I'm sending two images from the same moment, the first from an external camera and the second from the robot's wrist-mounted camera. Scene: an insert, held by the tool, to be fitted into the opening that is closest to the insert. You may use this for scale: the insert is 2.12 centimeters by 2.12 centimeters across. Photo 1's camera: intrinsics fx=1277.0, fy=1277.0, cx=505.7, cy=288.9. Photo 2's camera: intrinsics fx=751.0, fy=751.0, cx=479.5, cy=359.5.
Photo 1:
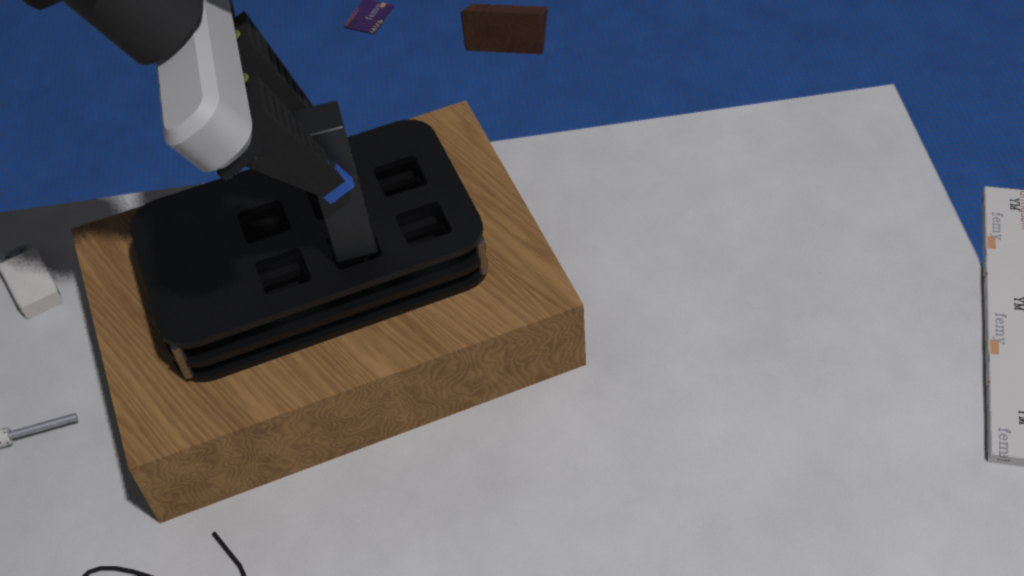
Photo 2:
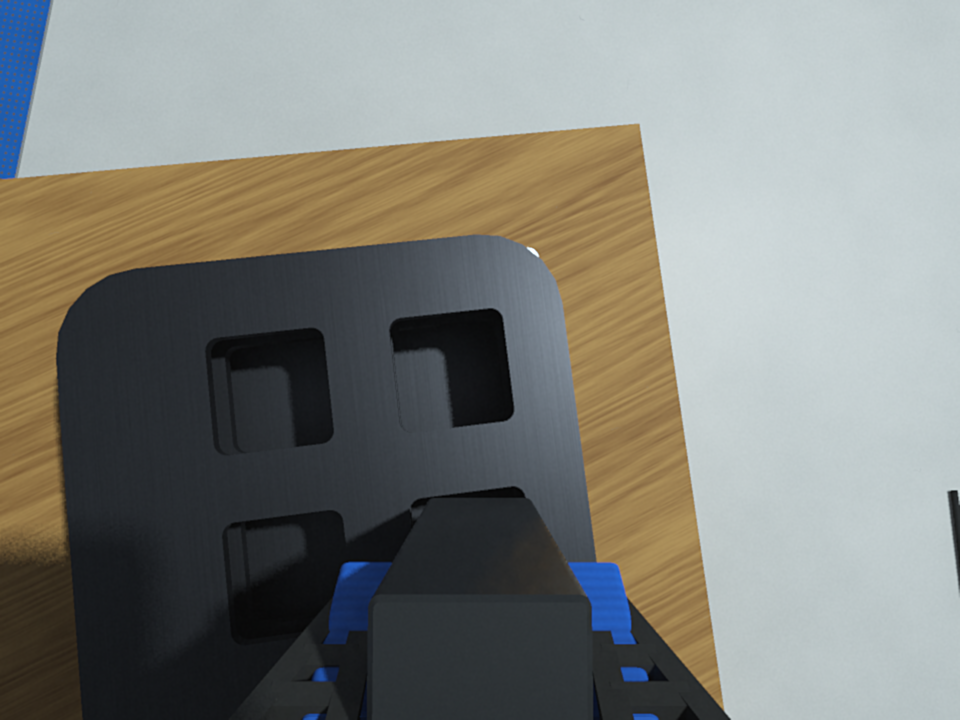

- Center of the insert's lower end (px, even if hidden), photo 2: (480, 551)
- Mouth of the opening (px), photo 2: (473, 551)

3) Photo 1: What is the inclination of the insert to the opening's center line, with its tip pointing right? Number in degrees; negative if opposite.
1
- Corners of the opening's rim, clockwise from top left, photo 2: (408, 499), (524, 484), (539, 602), (421, 619)
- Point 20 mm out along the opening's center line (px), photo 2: (481, 568)
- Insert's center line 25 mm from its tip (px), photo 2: (480, 578)
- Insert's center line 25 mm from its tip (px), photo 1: (343, 207)

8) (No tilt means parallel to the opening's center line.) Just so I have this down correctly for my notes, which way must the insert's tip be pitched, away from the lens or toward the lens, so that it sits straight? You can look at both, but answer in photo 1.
Away
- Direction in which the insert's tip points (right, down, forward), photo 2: [0.00, 0.07, 1.00]
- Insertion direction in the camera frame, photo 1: [0.07, 0.64, 0.77]
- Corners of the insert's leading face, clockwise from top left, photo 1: (331, 235), (370, 225), (377, 251), (338, 262)
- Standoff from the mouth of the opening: 3.4 mm
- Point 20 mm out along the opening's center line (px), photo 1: (347, 220)

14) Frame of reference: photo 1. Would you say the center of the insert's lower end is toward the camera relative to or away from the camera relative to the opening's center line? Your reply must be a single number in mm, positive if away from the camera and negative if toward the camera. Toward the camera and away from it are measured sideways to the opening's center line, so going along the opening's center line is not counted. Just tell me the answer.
-1.1

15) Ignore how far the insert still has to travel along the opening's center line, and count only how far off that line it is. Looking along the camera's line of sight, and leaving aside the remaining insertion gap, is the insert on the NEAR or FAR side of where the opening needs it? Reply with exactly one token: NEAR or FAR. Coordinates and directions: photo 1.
NEAR
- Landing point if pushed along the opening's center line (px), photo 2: (478, 548)

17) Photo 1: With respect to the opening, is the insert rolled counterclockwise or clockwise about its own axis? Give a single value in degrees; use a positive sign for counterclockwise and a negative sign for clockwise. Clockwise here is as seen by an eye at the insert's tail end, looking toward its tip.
-7
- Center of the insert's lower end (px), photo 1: (354, 243)
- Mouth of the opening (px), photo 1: (354, 247)
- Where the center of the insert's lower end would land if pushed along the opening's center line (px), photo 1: (355, 248)

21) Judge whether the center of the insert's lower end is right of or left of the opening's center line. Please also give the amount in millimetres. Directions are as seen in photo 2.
Right, 1.1 mm
